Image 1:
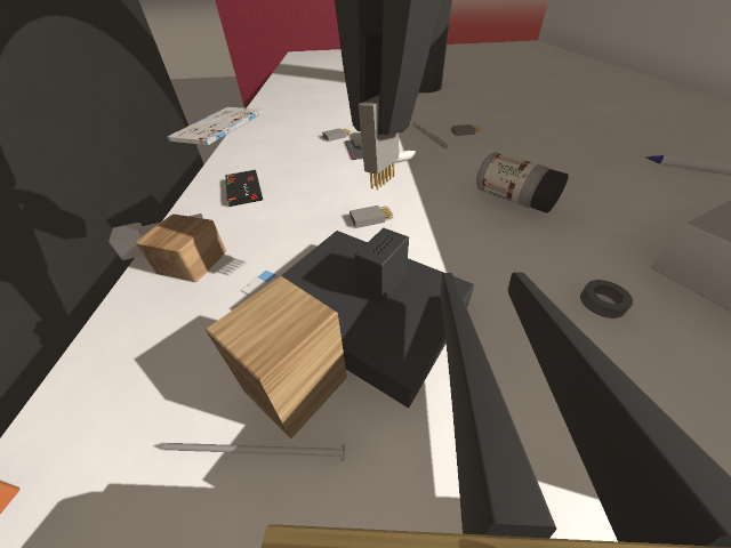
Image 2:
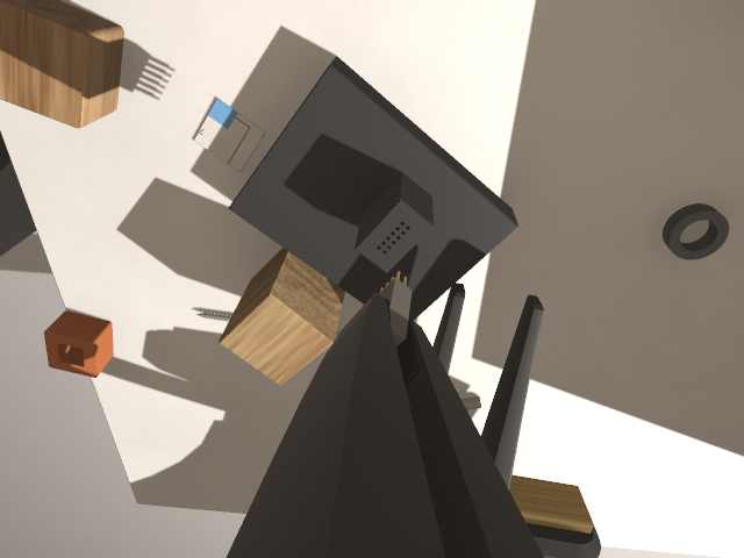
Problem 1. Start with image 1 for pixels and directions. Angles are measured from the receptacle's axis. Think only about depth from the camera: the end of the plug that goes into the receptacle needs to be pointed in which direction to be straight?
Away from the camera

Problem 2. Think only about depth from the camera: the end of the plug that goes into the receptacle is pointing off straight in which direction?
Toward the camera

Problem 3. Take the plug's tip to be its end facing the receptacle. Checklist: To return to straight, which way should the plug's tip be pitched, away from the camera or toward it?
The tip should be pitched 2° away from the camera.

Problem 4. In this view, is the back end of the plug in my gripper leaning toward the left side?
Yes

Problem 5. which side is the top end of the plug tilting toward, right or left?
left

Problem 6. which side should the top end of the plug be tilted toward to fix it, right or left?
right
